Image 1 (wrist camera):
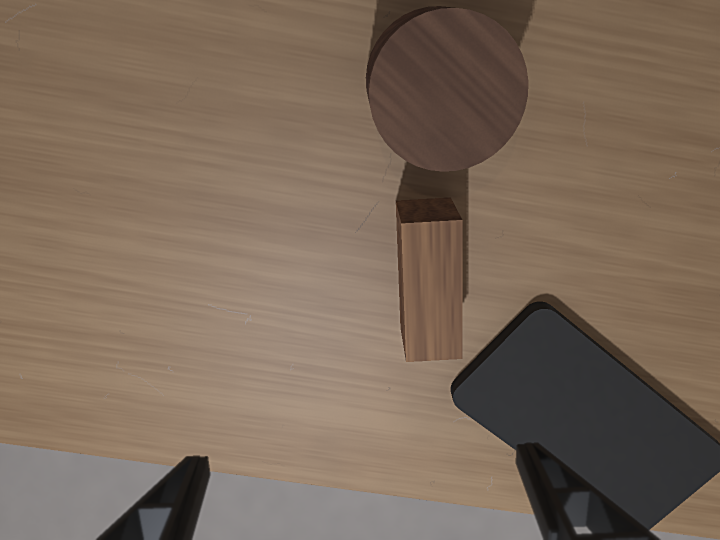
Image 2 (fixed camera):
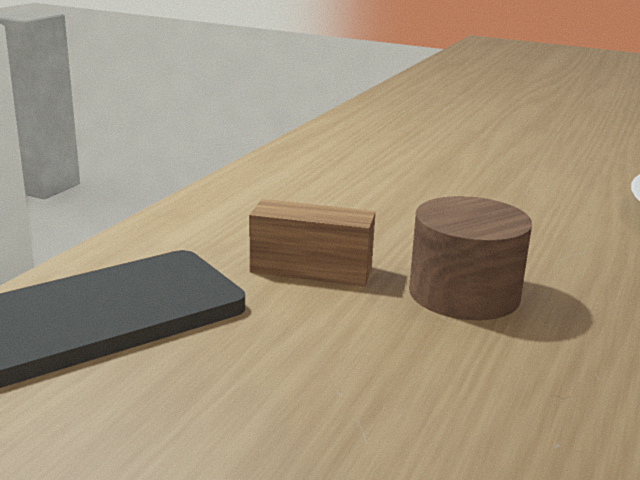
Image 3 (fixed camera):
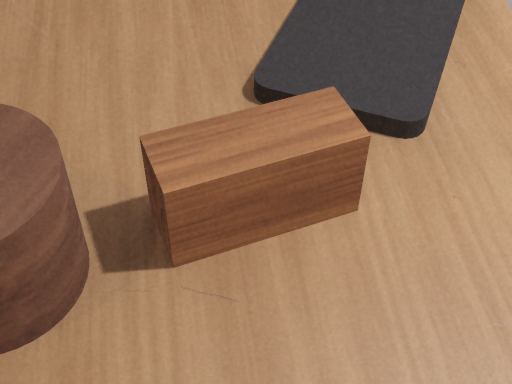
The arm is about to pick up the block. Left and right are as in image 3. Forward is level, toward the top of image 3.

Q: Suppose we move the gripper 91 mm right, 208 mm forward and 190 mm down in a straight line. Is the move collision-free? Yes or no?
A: Yes
